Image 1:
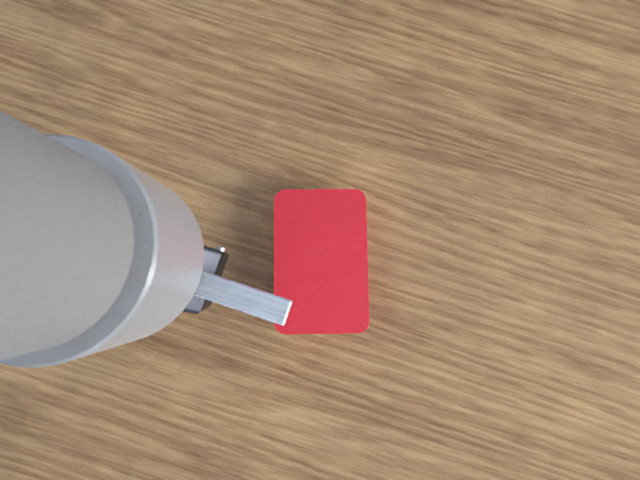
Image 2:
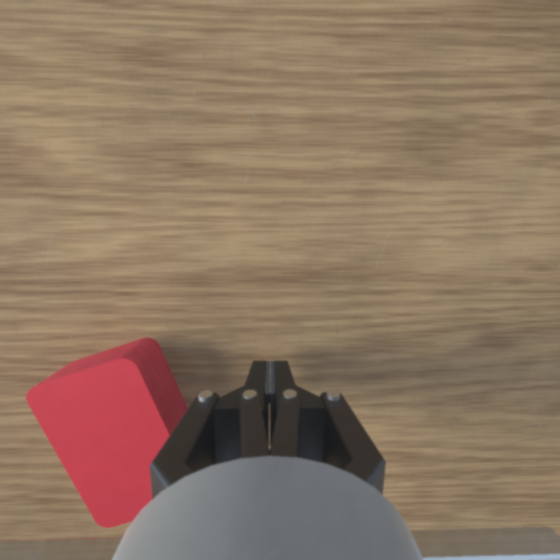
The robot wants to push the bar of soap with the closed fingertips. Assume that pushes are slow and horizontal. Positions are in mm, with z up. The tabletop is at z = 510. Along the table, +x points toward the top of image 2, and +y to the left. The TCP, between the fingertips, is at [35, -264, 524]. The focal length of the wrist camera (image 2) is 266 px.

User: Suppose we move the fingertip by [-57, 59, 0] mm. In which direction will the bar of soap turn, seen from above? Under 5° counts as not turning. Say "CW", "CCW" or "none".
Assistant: CW
